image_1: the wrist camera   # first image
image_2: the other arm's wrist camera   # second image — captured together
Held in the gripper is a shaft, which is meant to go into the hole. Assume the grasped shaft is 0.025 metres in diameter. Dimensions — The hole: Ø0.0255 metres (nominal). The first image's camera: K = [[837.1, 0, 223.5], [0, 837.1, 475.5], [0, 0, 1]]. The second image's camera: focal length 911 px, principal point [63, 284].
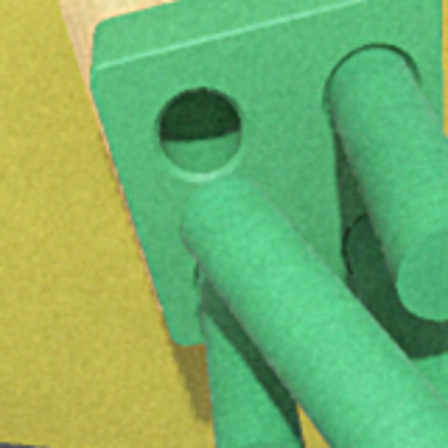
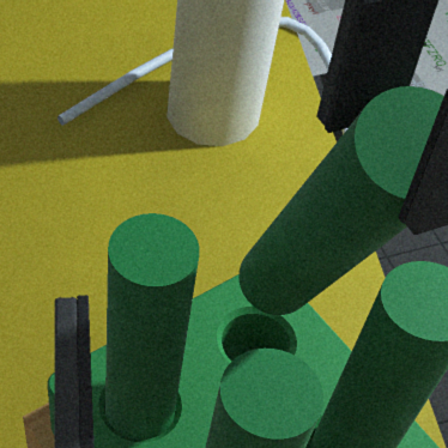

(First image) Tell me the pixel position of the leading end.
[222, 217]

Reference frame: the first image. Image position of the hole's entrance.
[201, 137]

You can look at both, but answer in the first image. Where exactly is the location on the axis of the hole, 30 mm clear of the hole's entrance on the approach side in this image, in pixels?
[207, 186]

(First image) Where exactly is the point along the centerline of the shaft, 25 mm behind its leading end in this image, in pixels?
[264, 271]

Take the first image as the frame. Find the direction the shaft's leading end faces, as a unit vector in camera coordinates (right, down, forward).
[-0.43, -0.71, 0.56]

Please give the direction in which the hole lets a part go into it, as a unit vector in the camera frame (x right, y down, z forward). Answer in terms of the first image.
[-0.08, -0.73, 0.68]

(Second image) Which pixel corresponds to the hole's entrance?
[256, 339]

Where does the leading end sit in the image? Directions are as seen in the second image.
[276, 278]

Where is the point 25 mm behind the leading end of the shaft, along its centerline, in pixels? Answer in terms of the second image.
[296, 258]

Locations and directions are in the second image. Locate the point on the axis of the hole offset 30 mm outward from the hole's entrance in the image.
[269, 294]

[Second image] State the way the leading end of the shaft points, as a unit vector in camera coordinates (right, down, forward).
[-0.02, 0.23, 0.97]

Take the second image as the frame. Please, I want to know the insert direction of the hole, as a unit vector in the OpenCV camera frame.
[0.03, 0.57, 0.82]

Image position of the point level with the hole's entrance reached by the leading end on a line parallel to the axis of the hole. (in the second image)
[257, 347]

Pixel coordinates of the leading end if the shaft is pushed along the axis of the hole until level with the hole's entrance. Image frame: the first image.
[211, 141]

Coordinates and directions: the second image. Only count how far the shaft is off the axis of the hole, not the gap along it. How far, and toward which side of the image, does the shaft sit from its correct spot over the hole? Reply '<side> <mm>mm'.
right 0.8mm

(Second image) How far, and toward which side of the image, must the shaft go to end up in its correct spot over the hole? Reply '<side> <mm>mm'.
left 0.8mm

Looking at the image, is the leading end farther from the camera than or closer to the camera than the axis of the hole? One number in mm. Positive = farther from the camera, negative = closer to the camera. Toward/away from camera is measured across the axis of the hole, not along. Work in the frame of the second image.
-3.2

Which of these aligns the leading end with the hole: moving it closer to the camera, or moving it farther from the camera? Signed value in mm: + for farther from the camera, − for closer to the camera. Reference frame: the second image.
3.2

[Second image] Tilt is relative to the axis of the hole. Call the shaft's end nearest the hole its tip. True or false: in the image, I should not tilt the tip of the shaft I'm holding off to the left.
True

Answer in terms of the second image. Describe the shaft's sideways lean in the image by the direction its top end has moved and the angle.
Right, 9°

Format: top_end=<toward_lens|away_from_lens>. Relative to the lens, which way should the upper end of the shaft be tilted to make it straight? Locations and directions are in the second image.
top_end=away_from_lens

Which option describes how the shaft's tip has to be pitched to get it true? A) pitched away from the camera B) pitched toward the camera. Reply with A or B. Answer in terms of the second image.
B
